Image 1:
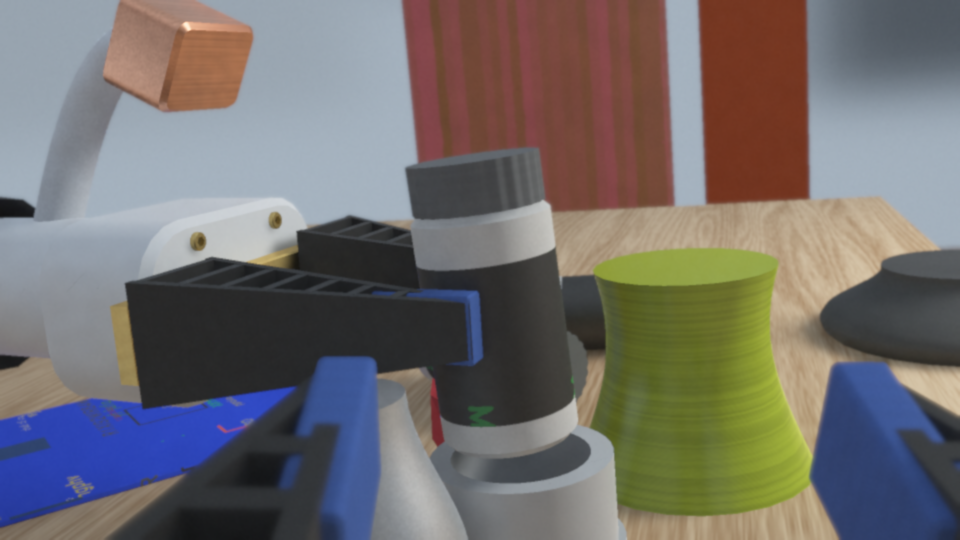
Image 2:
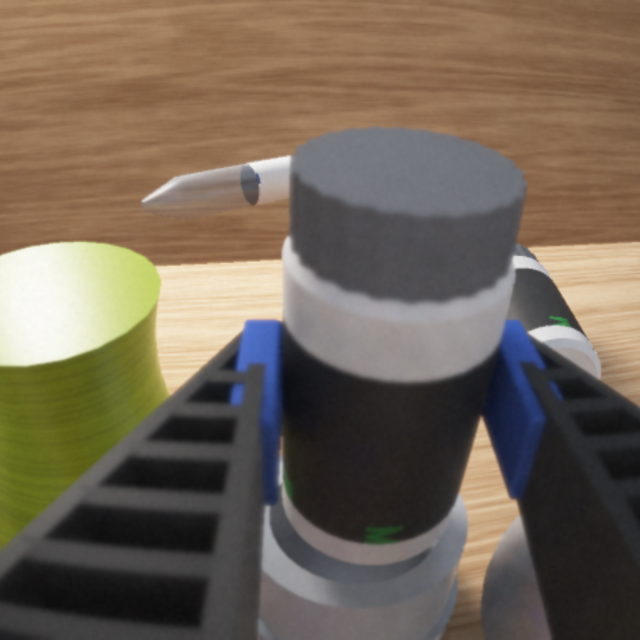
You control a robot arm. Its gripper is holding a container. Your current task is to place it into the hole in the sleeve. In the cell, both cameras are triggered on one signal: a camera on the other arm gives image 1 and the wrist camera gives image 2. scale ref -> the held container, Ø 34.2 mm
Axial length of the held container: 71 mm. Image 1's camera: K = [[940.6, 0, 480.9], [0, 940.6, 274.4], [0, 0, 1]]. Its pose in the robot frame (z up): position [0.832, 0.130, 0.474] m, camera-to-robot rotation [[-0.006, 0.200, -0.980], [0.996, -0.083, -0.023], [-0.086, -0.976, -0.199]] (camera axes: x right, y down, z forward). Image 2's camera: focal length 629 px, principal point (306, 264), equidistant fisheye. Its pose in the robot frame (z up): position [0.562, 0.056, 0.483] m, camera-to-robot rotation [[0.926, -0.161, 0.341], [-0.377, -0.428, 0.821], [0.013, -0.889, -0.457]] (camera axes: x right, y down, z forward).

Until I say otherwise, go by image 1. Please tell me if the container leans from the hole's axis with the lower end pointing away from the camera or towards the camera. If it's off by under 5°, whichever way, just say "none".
none

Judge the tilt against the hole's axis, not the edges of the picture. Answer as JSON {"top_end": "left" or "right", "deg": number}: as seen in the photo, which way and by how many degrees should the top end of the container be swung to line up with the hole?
{"top_end": "right", "deg": 3}

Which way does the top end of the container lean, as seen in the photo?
Left

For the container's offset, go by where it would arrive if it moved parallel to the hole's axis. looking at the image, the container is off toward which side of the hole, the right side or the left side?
the left side

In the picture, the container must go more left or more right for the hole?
More right

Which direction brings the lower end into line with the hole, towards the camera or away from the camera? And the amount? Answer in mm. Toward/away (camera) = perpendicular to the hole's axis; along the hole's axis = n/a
1.4 mm away
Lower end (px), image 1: (511, 434)
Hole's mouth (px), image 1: (520, 453)
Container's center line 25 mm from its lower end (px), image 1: (498, 340)
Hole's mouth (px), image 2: (355, 513)
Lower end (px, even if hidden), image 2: (367, 499)
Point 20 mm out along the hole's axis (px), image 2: (362, 445)
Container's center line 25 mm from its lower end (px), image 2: (380, 411)
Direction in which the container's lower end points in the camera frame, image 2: [-0.02, 0.86, 0.51]
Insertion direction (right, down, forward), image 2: [-0.01, 0.89, 0.46]
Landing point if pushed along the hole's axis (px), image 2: (365, 517)
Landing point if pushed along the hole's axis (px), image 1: (513, 456)

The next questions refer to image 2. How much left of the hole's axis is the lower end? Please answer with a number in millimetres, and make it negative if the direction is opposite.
-2.1
